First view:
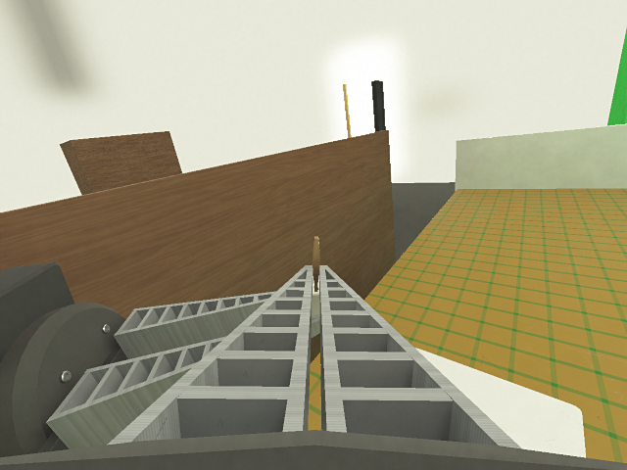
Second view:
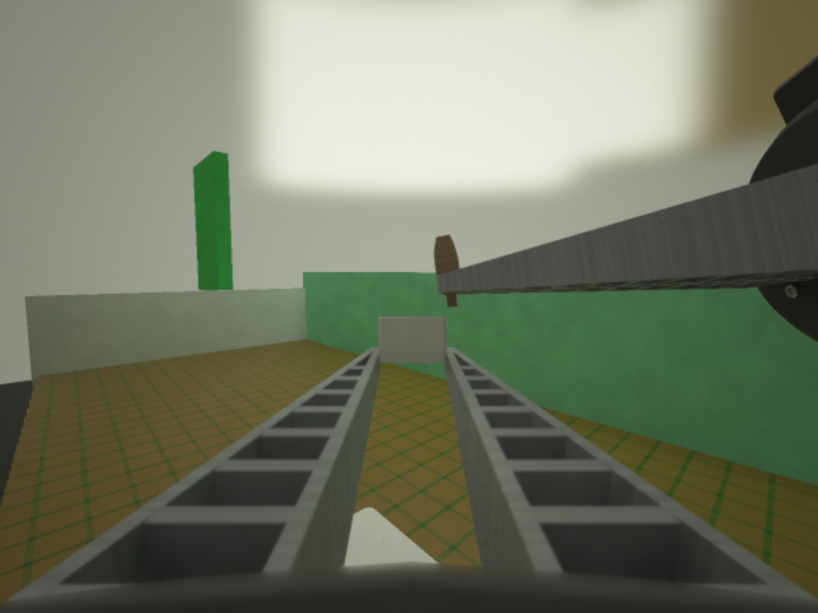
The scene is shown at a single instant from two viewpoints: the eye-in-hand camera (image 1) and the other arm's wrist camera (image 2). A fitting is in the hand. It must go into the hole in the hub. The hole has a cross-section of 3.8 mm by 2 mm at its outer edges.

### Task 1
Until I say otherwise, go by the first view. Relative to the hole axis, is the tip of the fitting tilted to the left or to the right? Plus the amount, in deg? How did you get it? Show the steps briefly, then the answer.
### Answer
Tip at (316, 290)
20 mm back along its center line: (316, 251)
If it were straight, that would be at (317, 253)
The difference has a component of 0.7 px to the left
At about 2.08 px/mm, that's 0.7 / 2.08 = 0.3 mm
Its tail end leans asin(0.3 / 20) = 1° that way, so its tip points to the right
So: 1° right
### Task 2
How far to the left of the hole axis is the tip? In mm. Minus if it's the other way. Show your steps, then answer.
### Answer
Tip at (316, 290), hole at (316, 288)
Gap along the axis ≈ 3.9 mm
Pushed straight in, it lands at (315, 297)
Its miss has a component of 0.2 px to the left
Scale that way ≈ 1.93 px/mm
Offset = 0.2 / 1.93 = 0.1 mm
So: +0.1
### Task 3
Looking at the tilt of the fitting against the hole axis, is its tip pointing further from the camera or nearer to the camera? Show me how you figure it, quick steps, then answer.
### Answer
If it were straight, the fitting would be seen about 60° from end-on
It's seen about 67° from end-on
Its tail end leans 67 - 60 = 7° further from the camera, so its tip points nearer to the camera
So: nearer
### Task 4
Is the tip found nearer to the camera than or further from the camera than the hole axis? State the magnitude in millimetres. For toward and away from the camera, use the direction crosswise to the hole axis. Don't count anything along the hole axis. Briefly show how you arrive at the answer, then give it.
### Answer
The first view: tip at (316, 290), hole at (316, 288)
The second view: tip at (452, 306), hole at (428, 317)
Let g be the gap along the axis, d the offset away from the first view's camera, and s the offset to the right in the first view
s ≈ -0.1 mm
In the first view it looks -1.1 mm out along the axis: 0.87 g + 0.49 d = -1.1
In the second view it looks 8.9 mm across the axis (right is positive): -0.99 d + 0.14 s = 8.9
Solving: g = 3.8 mm, d = -9.0 mm
So: 9.0 mm nearer
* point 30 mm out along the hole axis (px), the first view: (317, 234)
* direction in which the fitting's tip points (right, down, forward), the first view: [-0.01, 0.98, 0.19]
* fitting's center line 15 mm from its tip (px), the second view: (447, 267)
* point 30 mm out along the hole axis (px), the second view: (428, 238)
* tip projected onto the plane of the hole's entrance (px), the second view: (452, 317)
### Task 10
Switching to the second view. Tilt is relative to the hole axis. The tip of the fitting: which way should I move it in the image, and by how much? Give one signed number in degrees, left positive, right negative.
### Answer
7°
